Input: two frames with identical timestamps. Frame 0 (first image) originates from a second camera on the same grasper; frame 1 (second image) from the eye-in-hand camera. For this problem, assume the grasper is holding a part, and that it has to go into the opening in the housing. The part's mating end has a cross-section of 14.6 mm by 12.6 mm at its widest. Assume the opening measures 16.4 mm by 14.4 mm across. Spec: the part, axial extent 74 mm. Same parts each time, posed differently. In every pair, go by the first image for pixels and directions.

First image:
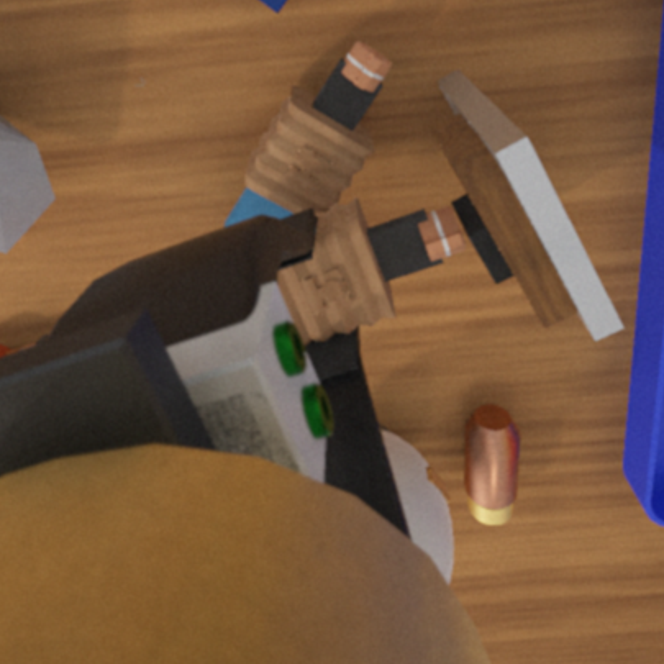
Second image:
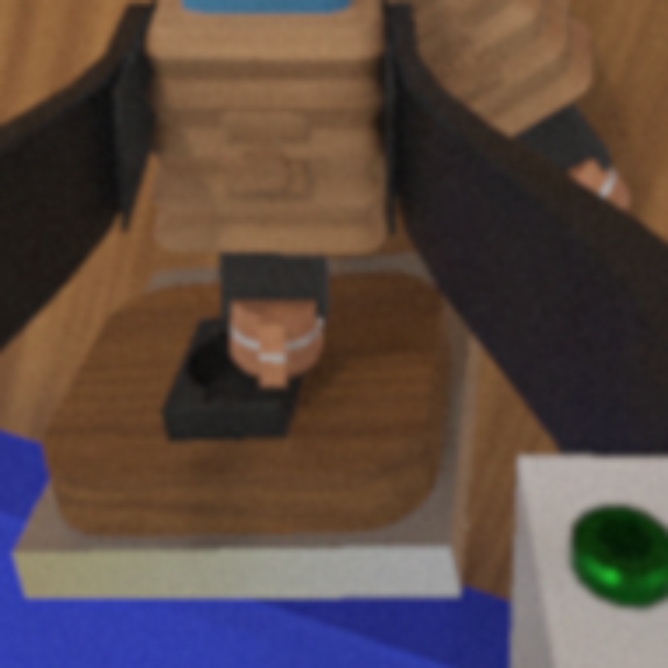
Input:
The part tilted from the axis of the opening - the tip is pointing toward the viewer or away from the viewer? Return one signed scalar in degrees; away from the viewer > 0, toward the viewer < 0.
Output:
5.3
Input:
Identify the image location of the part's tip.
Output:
(458, 227)
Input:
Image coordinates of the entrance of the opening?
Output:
(472, 242)
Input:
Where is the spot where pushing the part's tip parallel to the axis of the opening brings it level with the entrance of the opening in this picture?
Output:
(462, 225)

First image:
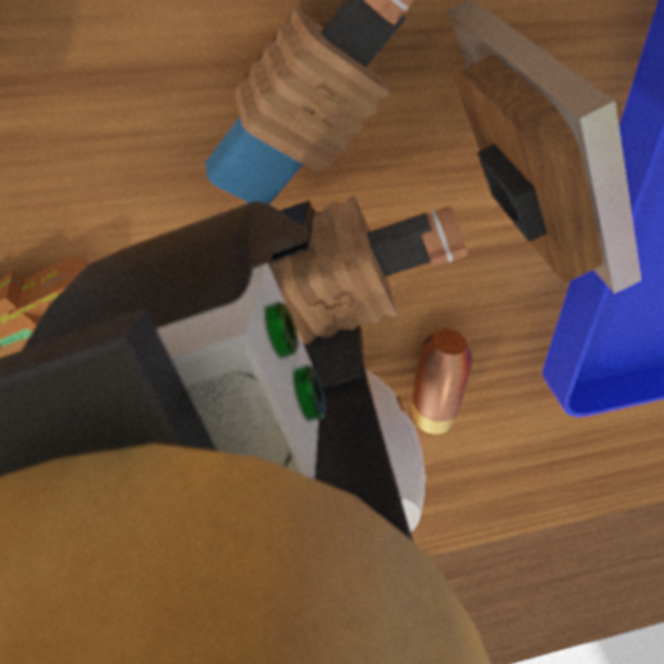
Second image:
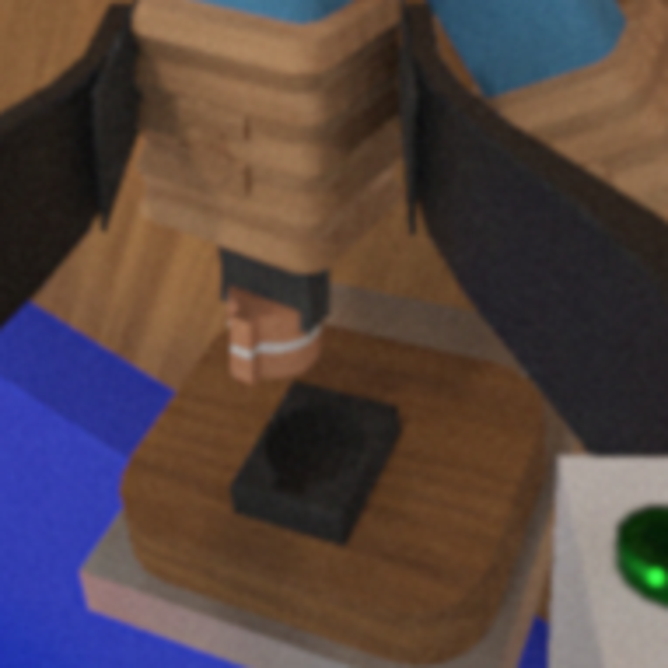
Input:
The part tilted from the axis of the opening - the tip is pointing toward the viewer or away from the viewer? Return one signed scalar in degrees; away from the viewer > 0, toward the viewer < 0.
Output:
-2.6
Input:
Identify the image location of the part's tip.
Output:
(458, 227)
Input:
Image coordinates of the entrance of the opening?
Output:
(501, 196)
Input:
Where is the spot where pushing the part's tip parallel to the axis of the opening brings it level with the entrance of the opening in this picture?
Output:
(502, 205)
